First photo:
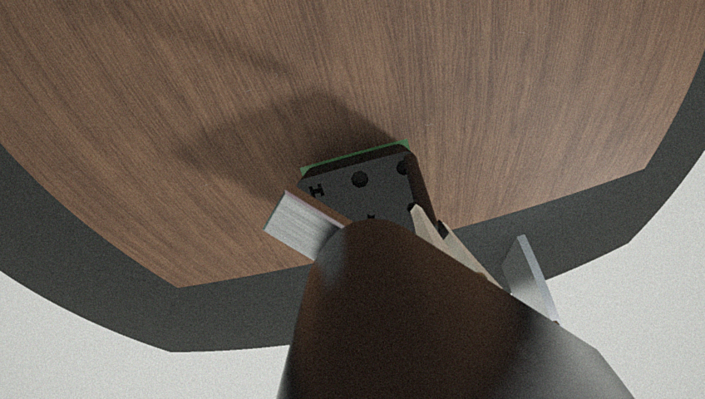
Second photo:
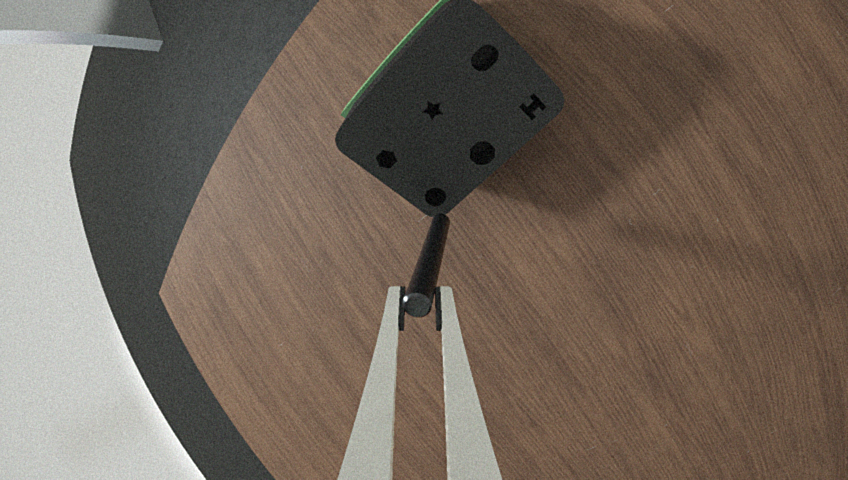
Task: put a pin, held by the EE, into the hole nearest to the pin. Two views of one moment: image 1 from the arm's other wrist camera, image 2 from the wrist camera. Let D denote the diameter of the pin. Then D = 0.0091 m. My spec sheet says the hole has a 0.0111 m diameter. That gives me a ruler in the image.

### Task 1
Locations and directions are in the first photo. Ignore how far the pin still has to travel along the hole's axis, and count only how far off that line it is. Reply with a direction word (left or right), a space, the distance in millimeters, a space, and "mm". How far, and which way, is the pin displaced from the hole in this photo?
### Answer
right 2.3 mm
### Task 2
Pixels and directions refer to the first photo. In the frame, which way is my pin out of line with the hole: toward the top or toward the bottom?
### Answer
top
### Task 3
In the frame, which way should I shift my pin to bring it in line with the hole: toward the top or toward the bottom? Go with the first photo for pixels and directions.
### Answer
bottom
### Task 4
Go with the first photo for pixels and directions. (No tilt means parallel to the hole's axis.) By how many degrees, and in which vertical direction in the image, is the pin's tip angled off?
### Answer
16.8° up
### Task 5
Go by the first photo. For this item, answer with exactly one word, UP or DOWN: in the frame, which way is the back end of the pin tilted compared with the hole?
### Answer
DOWN
